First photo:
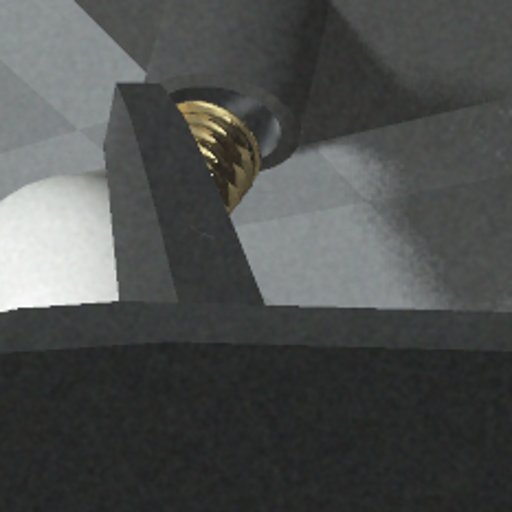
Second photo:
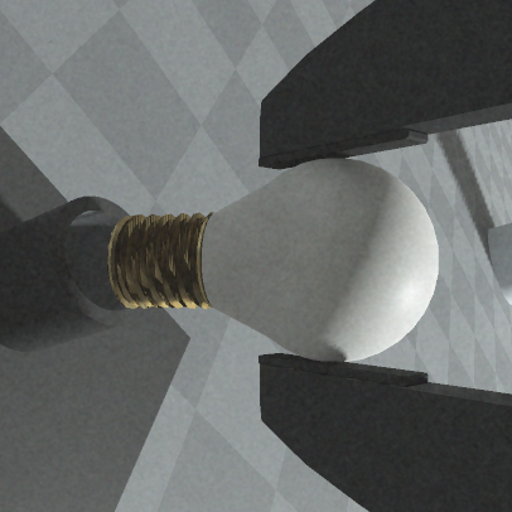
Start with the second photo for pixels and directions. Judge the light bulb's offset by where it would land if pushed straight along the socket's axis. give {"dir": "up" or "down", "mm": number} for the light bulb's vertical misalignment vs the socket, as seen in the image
{"dir": "down", "mm": 1}
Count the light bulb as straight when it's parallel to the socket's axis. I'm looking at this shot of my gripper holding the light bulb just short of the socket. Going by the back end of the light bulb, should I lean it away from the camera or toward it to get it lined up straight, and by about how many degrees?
Toward the camera, 13°
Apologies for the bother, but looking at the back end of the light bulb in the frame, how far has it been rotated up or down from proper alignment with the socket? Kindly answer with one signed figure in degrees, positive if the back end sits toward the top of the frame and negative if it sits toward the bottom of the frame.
-18°
